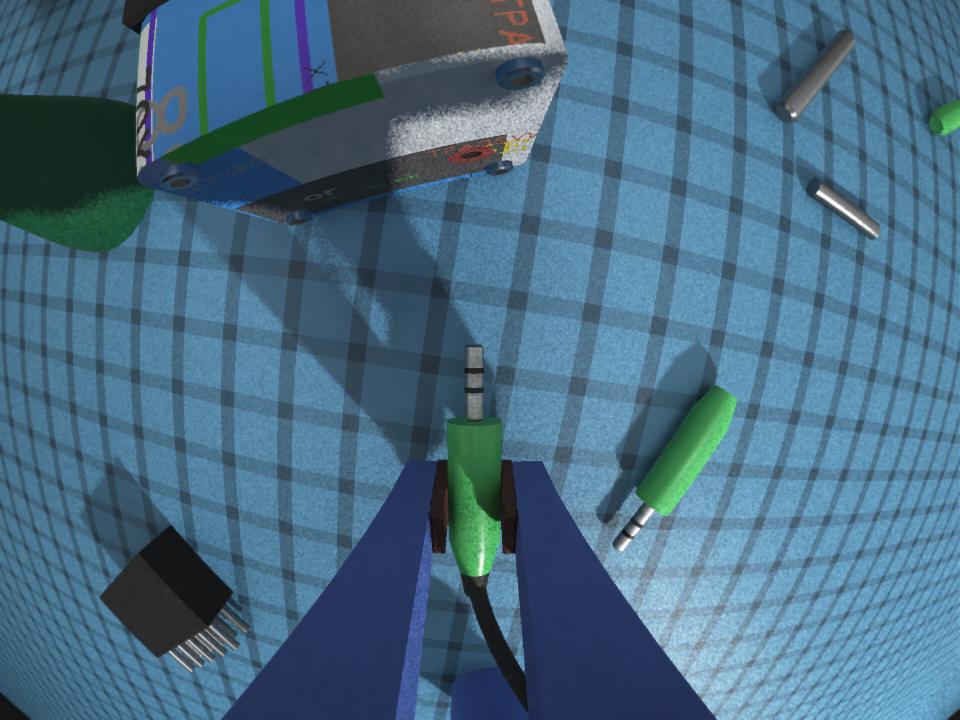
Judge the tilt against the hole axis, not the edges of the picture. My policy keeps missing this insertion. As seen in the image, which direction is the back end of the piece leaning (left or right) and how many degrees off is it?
Left, 12 degrees
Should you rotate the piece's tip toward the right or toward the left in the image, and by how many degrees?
Toward the left, 12°
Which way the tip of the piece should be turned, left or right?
It should be turned to the left.
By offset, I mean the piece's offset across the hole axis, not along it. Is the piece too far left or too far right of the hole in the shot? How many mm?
Left, 6.4 mm
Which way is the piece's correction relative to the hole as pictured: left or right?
Right
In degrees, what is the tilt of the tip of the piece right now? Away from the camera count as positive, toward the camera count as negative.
+7°
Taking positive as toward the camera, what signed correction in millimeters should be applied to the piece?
+3.9 mm
